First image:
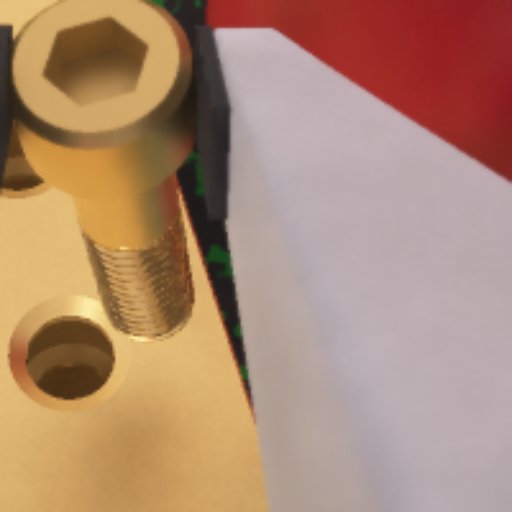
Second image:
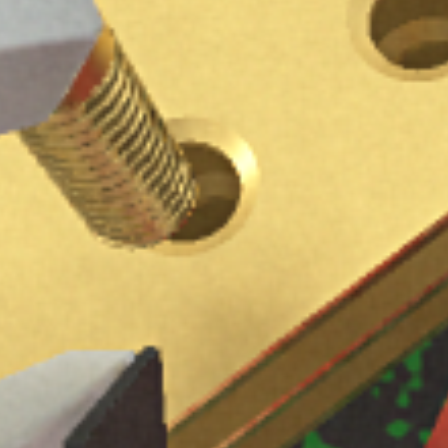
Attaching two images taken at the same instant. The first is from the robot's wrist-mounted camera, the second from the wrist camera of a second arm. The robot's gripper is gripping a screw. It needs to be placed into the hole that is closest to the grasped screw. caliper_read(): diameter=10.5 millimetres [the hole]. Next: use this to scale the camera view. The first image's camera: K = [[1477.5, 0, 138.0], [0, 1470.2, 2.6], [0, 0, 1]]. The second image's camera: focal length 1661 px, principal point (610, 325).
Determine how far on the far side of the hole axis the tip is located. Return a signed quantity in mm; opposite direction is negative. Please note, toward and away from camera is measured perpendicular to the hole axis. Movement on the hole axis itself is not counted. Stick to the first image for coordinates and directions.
-2.1
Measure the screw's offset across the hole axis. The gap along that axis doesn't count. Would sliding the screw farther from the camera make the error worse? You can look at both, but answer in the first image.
No
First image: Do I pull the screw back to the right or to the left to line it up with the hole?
left
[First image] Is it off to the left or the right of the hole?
right
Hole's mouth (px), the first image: (70, 352)
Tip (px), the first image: (149, 300)
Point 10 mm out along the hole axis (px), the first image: (68, 315)
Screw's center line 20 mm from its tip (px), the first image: (129, 210)
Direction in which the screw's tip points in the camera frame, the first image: [0.10, 0.59, 0.80]
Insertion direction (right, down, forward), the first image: [-0.02, 0.59, 0.80]
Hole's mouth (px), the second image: (183, 185)
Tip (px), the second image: (140, 198)
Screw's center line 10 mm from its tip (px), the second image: (100, 138)
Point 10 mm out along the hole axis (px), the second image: (156, 143)
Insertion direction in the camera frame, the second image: [0.00, 0.30, 0.95]
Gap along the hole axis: 18.7 mm
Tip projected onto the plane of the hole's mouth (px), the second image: (193, 272)
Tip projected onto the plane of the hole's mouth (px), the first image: (144, 370)
